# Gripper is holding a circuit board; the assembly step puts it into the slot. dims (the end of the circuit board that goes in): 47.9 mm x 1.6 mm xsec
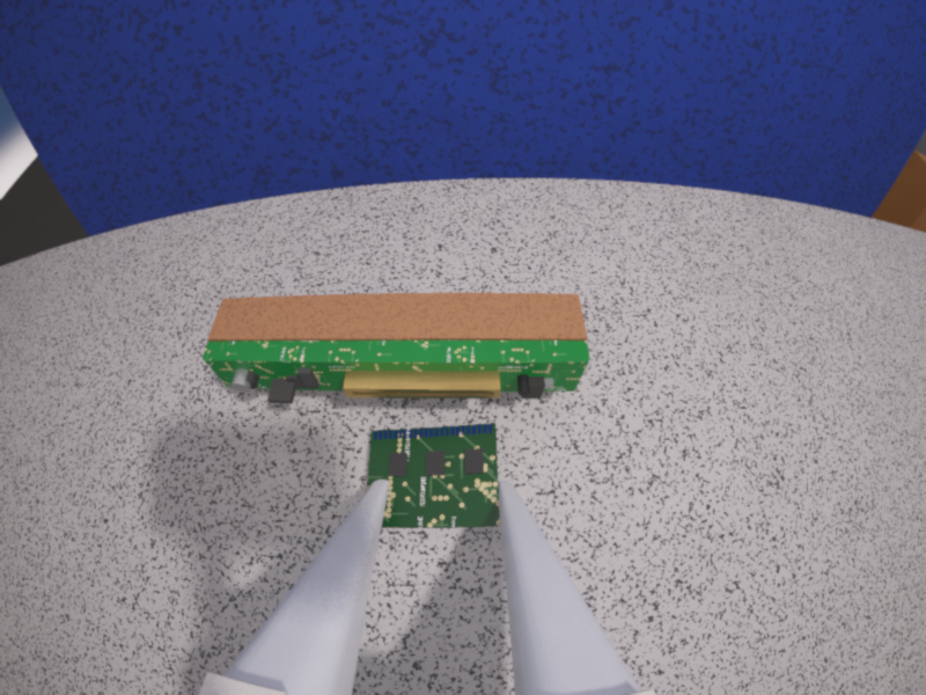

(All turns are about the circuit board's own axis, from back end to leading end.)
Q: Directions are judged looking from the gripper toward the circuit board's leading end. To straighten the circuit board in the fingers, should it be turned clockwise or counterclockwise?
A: clockwise
